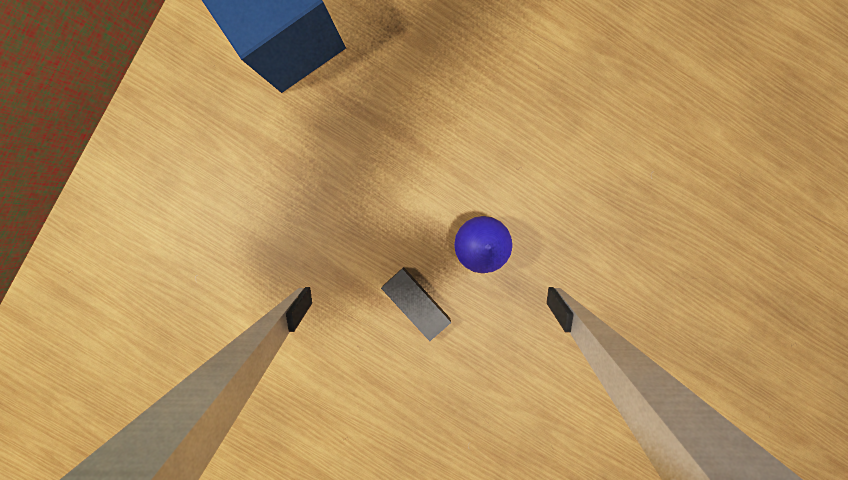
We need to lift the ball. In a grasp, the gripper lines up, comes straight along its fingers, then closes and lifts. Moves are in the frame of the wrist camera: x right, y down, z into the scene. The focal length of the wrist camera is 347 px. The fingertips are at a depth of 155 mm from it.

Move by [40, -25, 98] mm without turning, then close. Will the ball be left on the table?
No.

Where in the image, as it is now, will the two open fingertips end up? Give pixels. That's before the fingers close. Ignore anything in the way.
[409, 239] and [554, 239]

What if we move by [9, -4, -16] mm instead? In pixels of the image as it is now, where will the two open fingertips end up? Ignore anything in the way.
[320, 292] and [583, 292]

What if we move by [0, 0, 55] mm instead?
[340, 280] and [514, 280]
